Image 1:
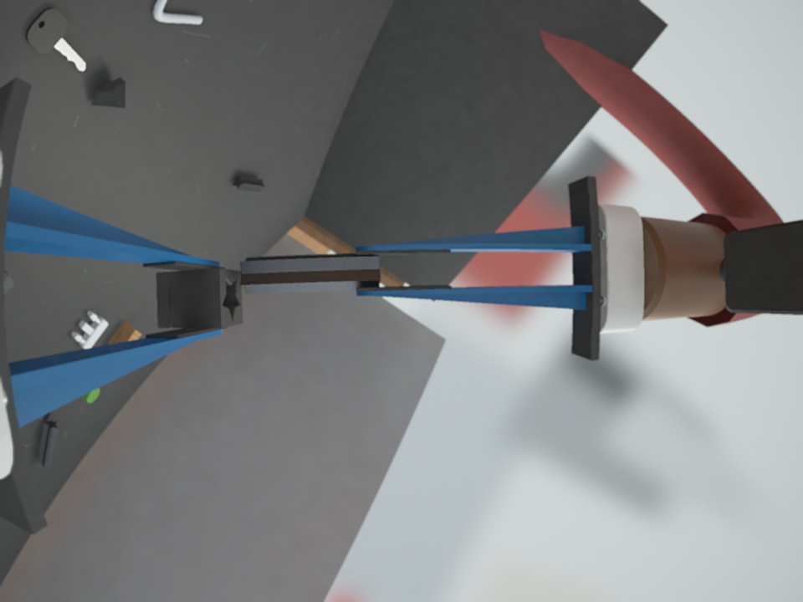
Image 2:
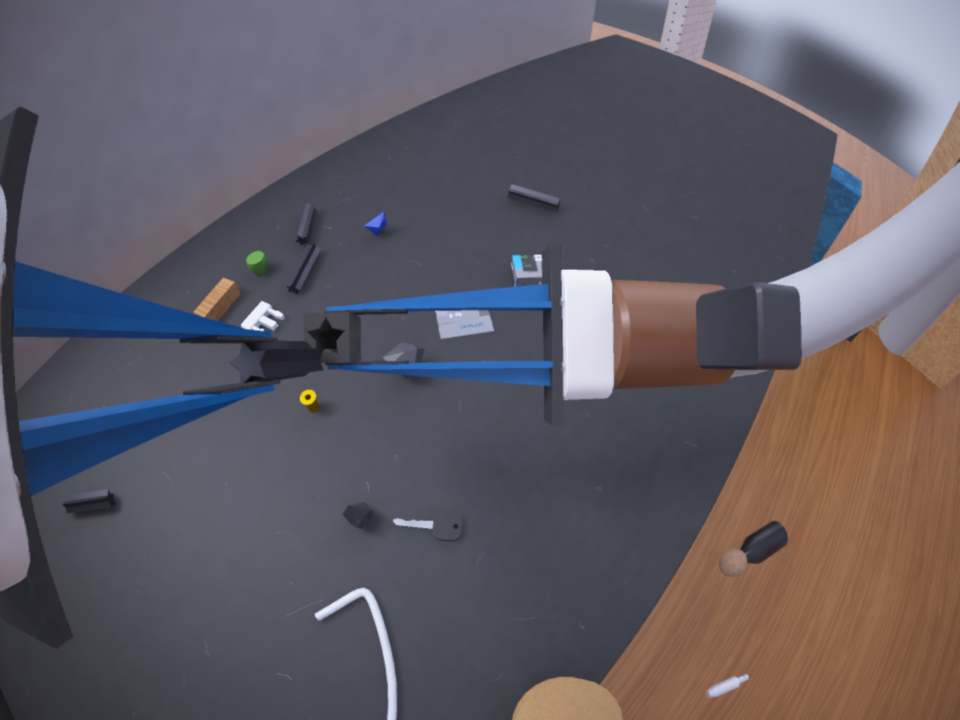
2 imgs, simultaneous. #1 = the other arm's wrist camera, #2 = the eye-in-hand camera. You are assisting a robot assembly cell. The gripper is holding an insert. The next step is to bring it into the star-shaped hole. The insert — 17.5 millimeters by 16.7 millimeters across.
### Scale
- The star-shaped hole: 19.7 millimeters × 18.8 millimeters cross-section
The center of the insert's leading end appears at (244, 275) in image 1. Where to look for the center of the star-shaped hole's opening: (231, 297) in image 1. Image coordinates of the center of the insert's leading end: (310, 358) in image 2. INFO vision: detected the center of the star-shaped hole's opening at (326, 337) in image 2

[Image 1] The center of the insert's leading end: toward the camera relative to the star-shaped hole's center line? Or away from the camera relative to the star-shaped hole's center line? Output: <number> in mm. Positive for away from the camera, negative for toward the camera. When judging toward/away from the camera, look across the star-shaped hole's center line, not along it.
7.6

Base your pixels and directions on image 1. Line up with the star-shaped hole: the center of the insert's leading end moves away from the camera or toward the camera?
toward

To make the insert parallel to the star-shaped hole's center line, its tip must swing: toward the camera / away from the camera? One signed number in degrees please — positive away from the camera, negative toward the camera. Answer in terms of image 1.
6

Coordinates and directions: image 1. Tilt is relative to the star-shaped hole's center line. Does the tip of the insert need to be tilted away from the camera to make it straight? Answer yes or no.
yes

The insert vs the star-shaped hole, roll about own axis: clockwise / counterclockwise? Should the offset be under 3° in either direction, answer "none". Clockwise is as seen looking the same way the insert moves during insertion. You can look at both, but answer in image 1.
counterclockwise
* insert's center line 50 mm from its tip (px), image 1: (348, 271)
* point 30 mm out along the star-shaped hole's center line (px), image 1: (293, 295)
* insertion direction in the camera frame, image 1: [-1.00, 0.03, -0.01]
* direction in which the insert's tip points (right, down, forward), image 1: [-0.99, 0.03, -0.11]
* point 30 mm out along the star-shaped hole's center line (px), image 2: (309, 336)
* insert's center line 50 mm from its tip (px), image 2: (265, 362)
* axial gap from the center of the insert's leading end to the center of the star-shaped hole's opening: 3.5 mm
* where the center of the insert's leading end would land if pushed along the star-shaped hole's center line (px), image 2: (312, 358)
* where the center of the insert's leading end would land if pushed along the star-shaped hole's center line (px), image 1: (237, 275)

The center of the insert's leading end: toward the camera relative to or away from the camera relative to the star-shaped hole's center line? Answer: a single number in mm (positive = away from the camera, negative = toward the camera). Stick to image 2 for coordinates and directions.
7.1

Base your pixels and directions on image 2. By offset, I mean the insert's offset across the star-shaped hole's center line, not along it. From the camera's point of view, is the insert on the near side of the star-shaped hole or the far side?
The far side.
